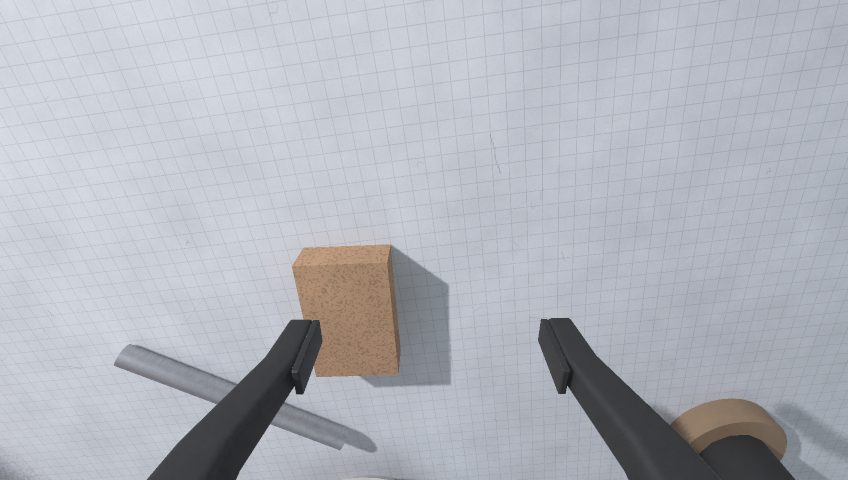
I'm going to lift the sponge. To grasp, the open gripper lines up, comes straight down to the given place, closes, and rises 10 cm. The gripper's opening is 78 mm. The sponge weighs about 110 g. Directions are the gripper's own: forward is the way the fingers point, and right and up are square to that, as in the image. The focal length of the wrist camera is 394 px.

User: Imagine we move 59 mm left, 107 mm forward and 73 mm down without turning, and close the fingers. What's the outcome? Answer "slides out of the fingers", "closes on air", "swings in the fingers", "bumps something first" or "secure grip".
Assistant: secure grip

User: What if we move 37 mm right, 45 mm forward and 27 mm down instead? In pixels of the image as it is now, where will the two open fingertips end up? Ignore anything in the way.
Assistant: [425, 316] and [584, 315]

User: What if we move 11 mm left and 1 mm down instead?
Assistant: [291, 332] and [508, 331]

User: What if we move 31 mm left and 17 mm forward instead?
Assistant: [253, 303] and [449, 302]

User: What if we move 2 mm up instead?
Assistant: [320, 325] and [539, 324]

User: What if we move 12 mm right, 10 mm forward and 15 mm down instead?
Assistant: [361, 343] and [557, 343]

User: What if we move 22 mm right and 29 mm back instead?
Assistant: [370, 394] and [639, 393]
